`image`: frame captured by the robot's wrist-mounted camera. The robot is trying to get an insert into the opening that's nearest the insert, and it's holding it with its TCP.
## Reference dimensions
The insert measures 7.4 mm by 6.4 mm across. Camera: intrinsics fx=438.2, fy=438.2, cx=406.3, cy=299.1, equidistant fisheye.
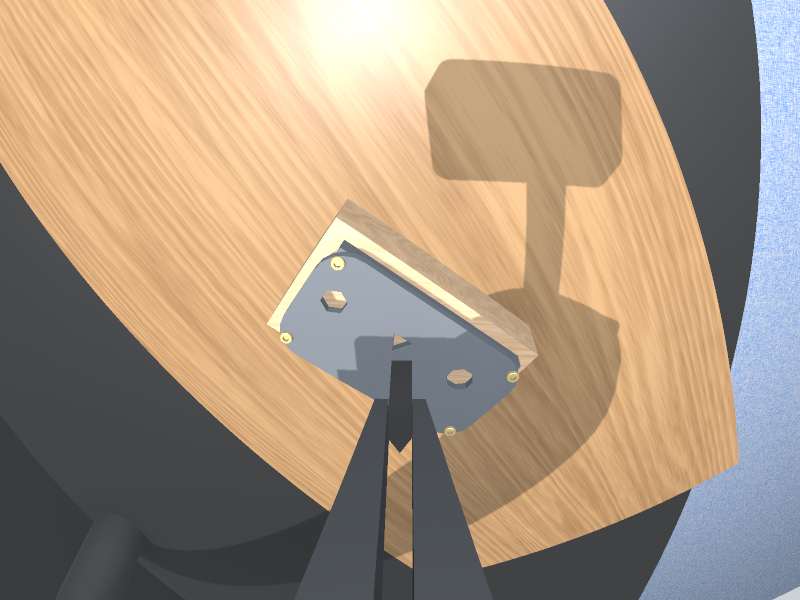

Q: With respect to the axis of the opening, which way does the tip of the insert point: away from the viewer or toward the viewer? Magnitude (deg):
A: 6 degrees away

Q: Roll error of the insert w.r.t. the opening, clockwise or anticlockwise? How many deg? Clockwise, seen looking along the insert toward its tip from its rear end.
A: 36 degrees anticlockwise

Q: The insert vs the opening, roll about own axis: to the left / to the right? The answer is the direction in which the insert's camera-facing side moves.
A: Left

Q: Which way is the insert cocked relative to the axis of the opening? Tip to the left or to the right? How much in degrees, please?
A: 2 degrees left

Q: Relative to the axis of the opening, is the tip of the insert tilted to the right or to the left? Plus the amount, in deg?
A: 2 degrees left

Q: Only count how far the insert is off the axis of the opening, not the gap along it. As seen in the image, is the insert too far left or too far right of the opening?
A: Too far right

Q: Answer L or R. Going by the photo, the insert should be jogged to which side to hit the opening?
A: L

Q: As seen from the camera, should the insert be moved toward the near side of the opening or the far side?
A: near

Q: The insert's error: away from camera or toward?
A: Away from the camera.
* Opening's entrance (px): [399, 343]
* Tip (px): [401, 365]
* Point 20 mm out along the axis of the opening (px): [395, 377]
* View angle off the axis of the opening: 36 degrees
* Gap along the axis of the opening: 7.1 mm
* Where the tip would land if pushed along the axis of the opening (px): [402, 353]
